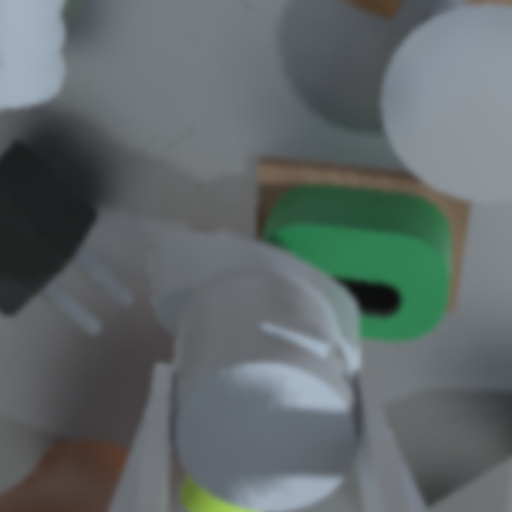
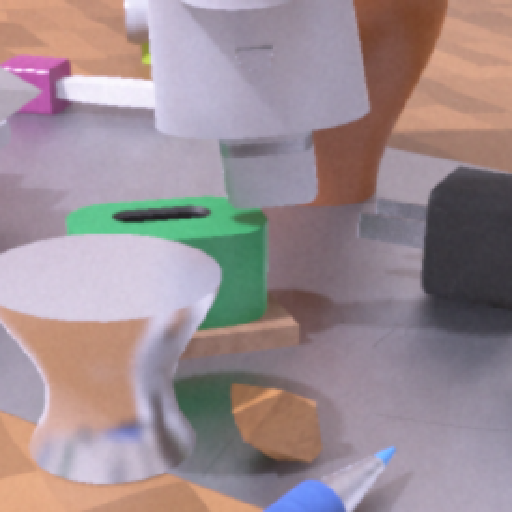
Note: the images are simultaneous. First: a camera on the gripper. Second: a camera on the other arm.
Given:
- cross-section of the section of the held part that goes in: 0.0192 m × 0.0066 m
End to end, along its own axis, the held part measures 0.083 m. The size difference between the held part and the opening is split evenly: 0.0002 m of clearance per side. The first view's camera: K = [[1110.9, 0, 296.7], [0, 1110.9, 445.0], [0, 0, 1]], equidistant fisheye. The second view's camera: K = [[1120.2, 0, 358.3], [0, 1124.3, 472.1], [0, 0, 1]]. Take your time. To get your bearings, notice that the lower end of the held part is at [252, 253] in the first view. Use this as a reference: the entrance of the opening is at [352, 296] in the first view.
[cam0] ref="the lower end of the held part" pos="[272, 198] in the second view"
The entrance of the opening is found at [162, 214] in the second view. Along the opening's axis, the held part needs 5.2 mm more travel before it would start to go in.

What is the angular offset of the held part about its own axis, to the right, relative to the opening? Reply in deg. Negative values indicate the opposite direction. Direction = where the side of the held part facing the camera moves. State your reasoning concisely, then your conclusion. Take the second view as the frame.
Across its tip, its midline runs from [230, 202] to [314, 195]
Matched to the opening, that would run from [232, 209] to [312, 188]
So it's rolled about 18° to the left
Answer: -18

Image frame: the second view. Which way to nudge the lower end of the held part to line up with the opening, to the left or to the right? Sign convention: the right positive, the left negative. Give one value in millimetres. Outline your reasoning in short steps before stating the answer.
Tip at [272, 198], opening at [162, 214]
Gap along the axis ≈ 5.2 mm
Pushed straight in, it lands at [272, 222]
Its miss has a component of 109.9 px to the right
Scale that way ≈ 4.68 px/mm
Offset = 109.9 / 4.68 = 23.5 mm
Answer: -23.5

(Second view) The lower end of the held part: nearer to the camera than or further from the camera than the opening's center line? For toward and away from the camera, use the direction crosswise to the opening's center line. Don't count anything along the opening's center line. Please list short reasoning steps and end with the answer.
The second view: tip at [272, 198], opening at [162, 214]
The first view: tip at [252, 253], opening at [352, 296]
Let g be the gap along the axis, d the offset away from the second view's camera, and s the offset to the right in the second view
s ≈ 23.5 mm
In the second view it looks 3.2 mm out along the axis: 0.95 g + 0.31 d - 0.02 s = 3.2
In the first view it looks -5.1 mm out along the axis: 0.52 g + 0.84 d - 0.17 s = -5.1
Solving: g = 5.4 mm, d = -4.6 mm
Answer: nearer

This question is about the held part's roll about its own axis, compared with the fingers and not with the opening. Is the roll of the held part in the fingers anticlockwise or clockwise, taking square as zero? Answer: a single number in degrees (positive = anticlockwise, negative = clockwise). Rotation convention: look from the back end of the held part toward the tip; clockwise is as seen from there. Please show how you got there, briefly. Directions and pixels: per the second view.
Across its tip, its midline runs from [230, 202] to [314, 195]
Square in the fingers, that would run from [232, 209] to [312, 188]
So it's rolled about 18° clockwise
Answer: -18

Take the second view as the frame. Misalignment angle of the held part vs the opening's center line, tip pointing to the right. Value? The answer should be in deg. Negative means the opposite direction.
7

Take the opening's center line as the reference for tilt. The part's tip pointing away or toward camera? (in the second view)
away

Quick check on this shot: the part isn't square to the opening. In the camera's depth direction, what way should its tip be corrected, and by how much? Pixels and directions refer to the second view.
Toward the camera, 14°
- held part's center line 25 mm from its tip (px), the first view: [255, 295]
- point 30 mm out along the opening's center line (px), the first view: [337, 375]
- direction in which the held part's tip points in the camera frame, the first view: [-0.06, -0.47, 0.88]
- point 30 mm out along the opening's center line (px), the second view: [156, 68]
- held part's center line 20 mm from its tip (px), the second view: [262, 110]
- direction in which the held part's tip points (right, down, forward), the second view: [0.05, 0.71, 0.71]
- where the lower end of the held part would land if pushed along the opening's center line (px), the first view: [257, 241]
